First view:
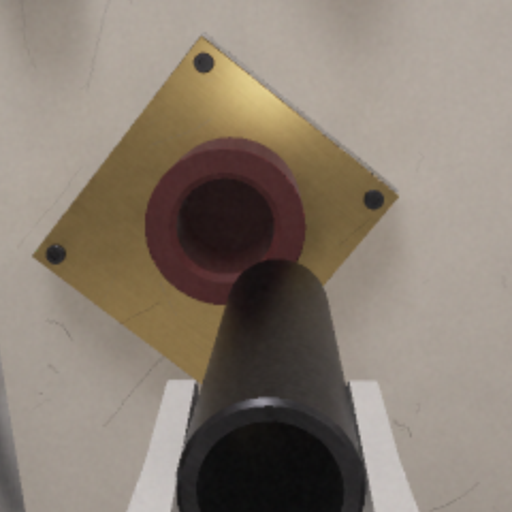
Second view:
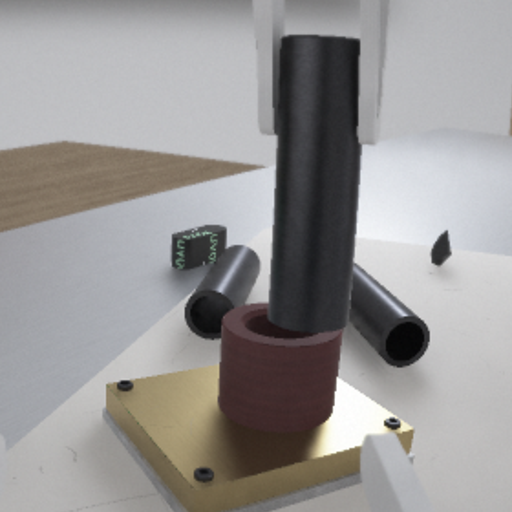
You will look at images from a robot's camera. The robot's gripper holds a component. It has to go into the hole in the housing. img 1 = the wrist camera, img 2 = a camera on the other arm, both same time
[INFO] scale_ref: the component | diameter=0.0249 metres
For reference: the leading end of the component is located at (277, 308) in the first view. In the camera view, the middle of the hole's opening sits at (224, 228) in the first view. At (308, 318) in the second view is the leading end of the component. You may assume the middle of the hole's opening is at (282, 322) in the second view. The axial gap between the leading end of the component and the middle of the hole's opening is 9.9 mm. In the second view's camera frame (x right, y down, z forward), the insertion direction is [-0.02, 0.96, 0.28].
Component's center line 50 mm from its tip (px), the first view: (274, 388)
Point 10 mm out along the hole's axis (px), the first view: (222, 237)
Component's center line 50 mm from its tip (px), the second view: (318, 154)
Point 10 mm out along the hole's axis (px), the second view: (284, 294)
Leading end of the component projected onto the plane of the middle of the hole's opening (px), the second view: (305, 348)
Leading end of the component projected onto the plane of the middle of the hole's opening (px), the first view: (277, 296)

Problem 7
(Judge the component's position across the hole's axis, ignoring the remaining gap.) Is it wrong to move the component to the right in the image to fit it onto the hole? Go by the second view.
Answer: Yes

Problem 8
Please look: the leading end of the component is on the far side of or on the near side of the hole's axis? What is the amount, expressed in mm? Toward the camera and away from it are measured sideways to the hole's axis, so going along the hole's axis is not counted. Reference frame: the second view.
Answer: Near side, 20.8 mm

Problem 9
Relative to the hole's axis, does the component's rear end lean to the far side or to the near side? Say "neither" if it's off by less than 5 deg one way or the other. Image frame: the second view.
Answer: neither

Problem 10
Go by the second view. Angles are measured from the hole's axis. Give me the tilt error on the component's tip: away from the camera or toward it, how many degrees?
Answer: Toward the camera, 3°
